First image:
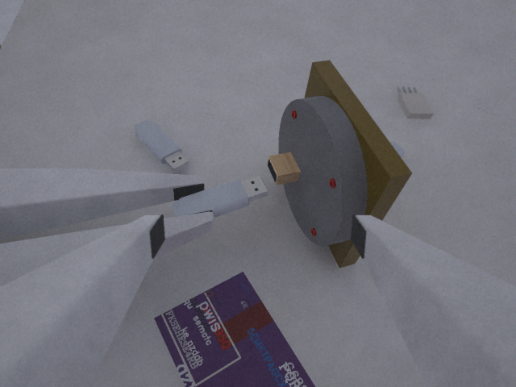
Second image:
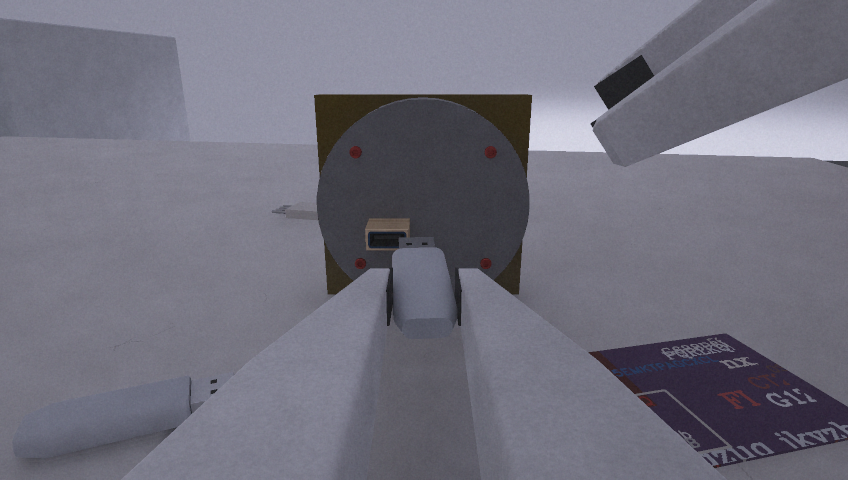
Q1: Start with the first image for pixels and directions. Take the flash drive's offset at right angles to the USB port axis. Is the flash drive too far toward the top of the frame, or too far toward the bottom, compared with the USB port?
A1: Too far toward the bottom
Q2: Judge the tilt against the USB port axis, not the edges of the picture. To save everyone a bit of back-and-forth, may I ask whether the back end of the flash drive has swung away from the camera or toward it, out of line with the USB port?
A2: Away
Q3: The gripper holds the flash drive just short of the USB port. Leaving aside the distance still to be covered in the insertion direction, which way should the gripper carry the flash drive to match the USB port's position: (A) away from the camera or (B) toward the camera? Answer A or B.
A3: A
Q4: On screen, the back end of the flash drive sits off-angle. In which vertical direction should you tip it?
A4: Up
